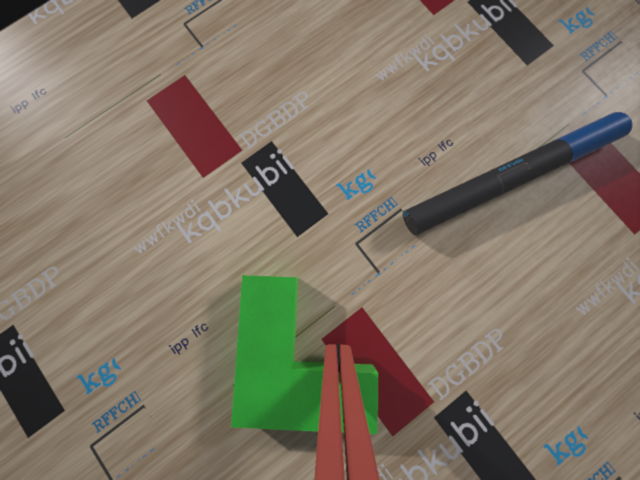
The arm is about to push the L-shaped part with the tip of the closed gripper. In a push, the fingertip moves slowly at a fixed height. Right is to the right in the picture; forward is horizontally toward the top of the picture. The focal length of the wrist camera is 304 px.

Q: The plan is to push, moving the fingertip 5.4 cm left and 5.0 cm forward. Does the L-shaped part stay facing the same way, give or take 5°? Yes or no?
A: No
